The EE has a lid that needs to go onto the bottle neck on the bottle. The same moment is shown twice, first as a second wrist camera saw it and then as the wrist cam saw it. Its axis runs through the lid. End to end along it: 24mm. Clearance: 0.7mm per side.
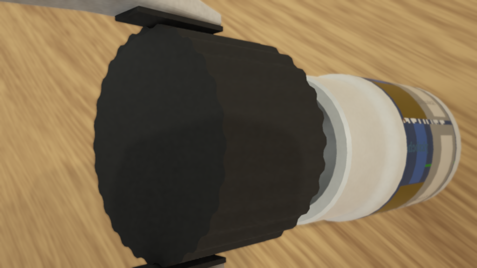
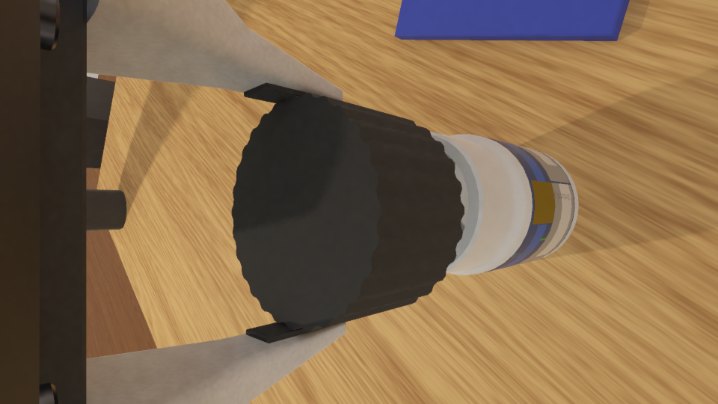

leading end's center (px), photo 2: x=379, y=211
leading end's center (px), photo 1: x=244, y=142
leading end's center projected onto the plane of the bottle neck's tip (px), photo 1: x=283, y=141
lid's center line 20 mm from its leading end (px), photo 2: x=309, y=211
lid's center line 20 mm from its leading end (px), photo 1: x=166, y=144
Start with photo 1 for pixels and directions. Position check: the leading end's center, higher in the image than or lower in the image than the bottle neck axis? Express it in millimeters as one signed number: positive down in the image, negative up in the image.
-1.7
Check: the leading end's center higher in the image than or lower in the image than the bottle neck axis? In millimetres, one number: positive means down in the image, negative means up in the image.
-1.7
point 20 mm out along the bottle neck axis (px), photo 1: x=219, y=151
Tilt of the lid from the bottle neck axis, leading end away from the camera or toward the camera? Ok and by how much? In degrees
toward, 1°
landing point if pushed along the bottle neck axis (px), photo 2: x=414, y=211
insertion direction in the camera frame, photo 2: [0.70, 0.01, 0.71]
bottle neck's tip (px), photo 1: x=283, y=149
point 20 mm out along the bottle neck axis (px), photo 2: x=357, y=203
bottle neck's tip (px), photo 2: x=414, y=204
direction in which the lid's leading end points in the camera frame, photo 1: [0.72, -0.01, 0.69]
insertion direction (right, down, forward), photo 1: [0.71, 0.00, 0.70]
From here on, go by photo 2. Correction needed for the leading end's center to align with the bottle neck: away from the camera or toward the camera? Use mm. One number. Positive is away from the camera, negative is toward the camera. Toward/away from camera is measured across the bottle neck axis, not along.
-0.1
